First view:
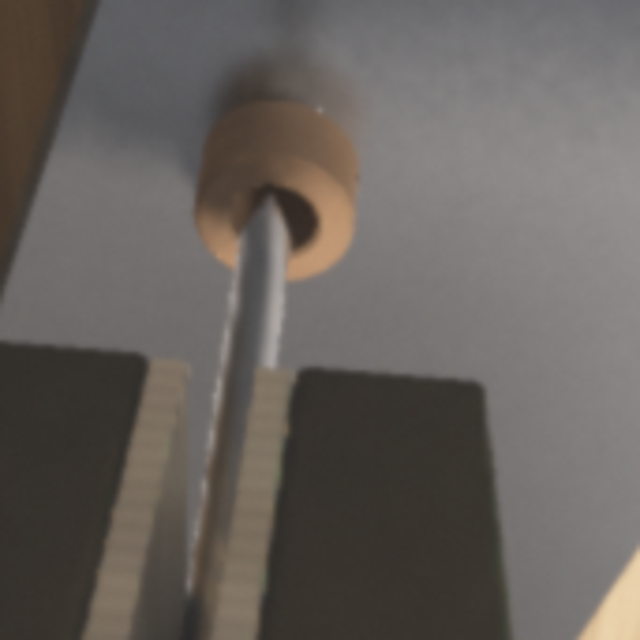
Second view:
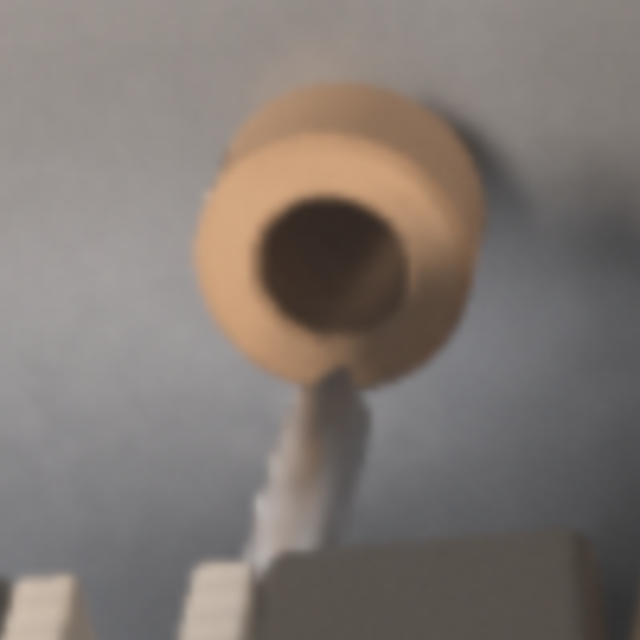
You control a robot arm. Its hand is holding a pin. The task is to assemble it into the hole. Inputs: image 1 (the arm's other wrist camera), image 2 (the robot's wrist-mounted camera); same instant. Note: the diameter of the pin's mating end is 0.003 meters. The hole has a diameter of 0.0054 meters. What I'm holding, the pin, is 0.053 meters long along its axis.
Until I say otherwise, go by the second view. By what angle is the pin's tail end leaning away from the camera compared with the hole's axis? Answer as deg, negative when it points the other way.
0.0

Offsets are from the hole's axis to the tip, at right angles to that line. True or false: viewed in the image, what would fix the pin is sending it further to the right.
False

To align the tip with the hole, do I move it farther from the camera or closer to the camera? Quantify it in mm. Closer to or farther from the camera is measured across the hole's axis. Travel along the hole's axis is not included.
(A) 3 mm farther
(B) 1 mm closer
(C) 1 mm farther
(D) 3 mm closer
D

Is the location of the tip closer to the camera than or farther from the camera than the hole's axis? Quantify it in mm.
3 mm farther

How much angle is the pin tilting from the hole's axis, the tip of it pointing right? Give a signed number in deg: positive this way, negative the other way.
0.0
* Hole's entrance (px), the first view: (273, 222)
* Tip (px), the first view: (270, 196)
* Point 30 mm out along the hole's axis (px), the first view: (226, 581)
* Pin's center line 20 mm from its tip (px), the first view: (240, 424)
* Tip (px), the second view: (343, 369)
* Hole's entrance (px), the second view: (332, 270)
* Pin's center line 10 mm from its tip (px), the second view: (309, 490)
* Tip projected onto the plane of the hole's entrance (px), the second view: (348, 351)
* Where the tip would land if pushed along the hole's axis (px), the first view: (273, 180)
